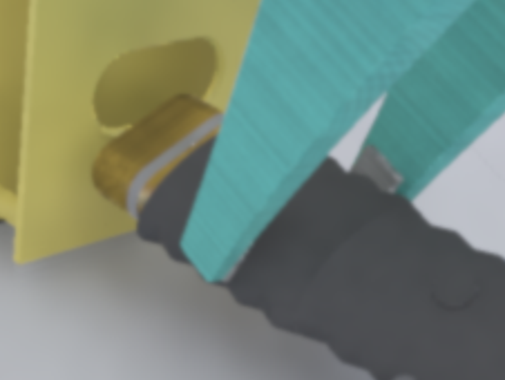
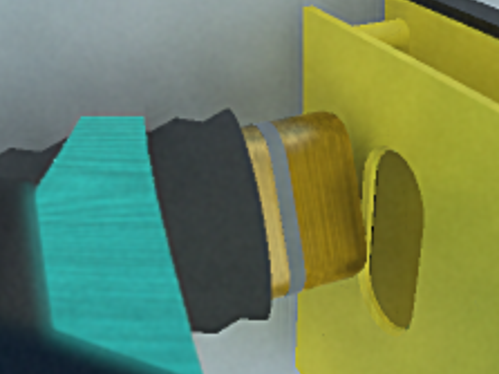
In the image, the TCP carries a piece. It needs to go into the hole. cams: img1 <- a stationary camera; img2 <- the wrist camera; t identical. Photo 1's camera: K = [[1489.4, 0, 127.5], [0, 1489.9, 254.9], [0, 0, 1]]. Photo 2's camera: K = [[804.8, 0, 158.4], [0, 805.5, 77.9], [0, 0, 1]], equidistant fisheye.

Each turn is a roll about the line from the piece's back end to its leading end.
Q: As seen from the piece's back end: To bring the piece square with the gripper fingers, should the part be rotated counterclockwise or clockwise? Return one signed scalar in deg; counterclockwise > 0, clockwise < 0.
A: -30
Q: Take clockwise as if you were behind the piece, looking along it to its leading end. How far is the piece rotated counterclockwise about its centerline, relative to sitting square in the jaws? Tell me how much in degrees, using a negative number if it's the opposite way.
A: 30
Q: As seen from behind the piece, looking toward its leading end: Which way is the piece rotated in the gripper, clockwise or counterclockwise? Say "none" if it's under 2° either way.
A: Counterclockwise
